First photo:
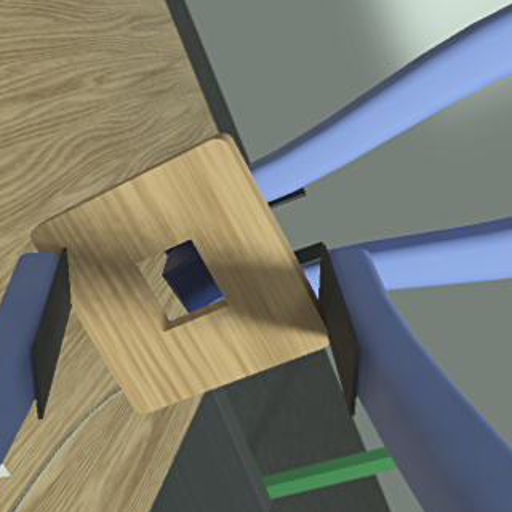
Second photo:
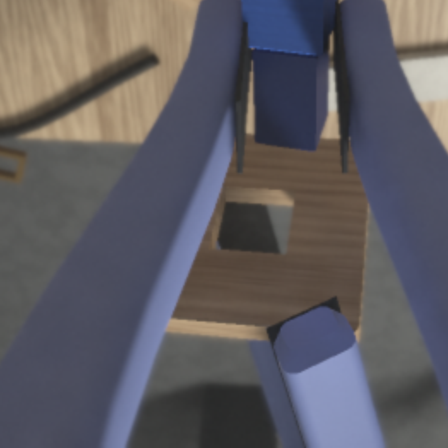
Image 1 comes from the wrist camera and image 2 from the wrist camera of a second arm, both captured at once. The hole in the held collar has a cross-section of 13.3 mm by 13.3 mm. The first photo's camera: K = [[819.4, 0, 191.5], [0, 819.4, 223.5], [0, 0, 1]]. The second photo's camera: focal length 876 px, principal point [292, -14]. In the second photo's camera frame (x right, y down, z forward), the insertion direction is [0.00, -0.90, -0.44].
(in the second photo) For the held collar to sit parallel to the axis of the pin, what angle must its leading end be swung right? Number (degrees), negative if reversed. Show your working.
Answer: Leading end at [253, 219]
10 mm back along its center line: [257, 252]
If it were straight, that would be at [254, 262]
The difference has a component of 3.3 px right
At about 5.5 px/mm, that's 3.3 / 5.5 = 0.6 mm
Its tail end leans asin(0.6 / 10) = 3° that way, so its leading end points left
Answer: 3
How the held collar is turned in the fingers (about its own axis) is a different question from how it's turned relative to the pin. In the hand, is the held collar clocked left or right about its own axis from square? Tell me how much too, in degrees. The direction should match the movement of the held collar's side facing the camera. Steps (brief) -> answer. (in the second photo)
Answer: Across its leading end, its midline runs from [143, 211] to [366, 227]
Square in the fingers, that would run from [143, 258] to [356, 182]
So it's rolled about 29° left
Answer: left, 29 degrees
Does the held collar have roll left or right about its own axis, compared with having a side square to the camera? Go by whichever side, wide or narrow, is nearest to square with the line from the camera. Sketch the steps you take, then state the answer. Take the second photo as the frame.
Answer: Across its leading end, its midline runs from [143, 211] to [366, 227]
Square to the camera, that would run from [139, 236] to [364, 201]
So it's rolled about 16° left
Answer: left
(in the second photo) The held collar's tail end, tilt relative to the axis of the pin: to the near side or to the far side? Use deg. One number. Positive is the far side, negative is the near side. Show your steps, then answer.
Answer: Leading end at [253, 219]
10 mm back along its center line: [257, 252]
If it were straight, that would be at [254, 262]
The difference has a component of 8.2 px to the far side
At about 3.96 px/mm, that's 8.2 / 3.96 = 2.1 mm
Its tail end leans asin(2.1 / 10) = 12° that way, so its leading end points to the near side
Answer: 12
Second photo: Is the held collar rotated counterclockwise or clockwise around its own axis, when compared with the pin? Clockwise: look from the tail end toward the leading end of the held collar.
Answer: clockwise
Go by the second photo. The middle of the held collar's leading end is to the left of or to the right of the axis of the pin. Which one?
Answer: left
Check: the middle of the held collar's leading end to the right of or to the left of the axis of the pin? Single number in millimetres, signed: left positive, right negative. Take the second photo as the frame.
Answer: 6.9
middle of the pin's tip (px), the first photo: [196, 283]
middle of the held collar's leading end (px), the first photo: [183, 276]
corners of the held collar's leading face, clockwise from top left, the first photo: [36, 223], [227, 128], [336, 331], [145, 403]
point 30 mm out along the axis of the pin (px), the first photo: [187, 338]
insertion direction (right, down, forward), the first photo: [0.06, -0.23, 0.97]
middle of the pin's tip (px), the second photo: [292, 132]
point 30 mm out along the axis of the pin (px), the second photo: [292, 267]
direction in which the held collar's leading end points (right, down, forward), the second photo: [-0.06, -0.78, -0.62]
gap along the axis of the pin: 17.7 mm
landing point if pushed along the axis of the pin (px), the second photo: [251, 136]
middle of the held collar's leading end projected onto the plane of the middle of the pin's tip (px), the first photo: [189, 250]
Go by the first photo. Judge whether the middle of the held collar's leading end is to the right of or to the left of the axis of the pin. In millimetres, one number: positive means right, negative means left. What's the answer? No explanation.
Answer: -2.8
